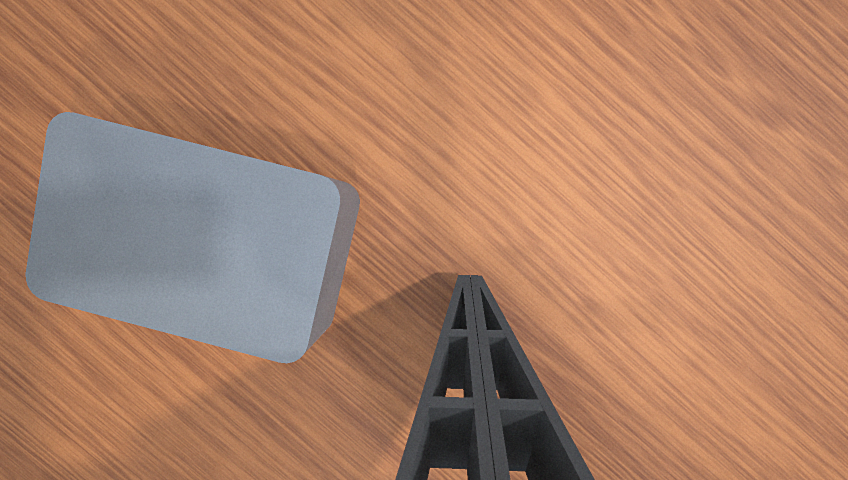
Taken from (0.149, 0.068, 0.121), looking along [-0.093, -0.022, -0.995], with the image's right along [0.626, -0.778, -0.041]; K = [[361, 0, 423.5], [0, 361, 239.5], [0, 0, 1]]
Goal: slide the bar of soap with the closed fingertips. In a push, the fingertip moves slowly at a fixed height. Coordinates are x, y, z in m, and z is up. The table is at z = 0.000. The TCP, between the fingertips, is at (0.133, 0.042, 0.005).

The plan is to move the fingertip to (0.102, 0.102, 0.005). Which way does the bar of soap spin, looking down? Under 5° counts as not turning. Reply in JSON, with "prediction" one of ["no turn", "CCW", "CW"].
{"prediction": "no turn"}

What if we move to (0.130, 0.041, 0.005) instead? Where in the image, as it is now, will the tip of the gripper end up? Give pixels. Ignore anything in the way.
(467, 303)

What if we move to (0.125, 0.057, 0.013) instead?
(416, 290)
